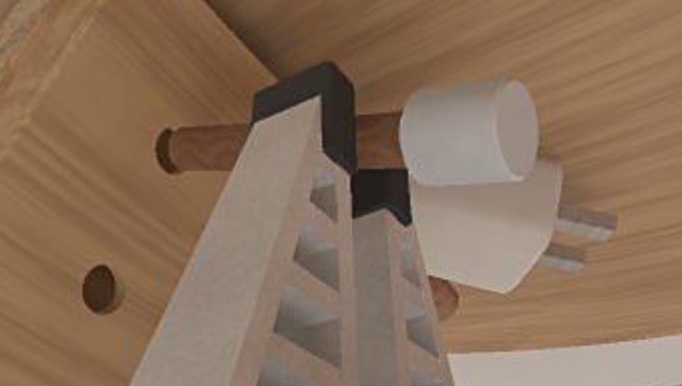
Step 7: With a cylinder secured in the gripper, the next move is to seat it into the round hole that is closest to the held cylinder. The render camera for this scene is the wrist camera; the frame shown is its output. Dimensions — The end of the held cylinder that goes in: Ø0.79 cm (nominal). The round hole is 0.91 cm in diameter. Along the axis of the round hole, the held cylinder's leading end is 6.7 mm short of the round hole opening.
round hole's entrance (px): [174, 150]
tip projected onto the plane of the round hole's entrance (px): [159, 148]
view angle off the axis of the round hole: 40°
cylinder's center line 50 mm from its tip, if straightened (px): [429, 137]
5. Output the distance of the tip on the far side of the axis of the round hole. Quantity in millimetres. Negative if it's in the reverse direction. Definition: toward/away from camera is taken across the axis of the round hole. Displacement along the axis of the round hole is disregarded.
-3.7
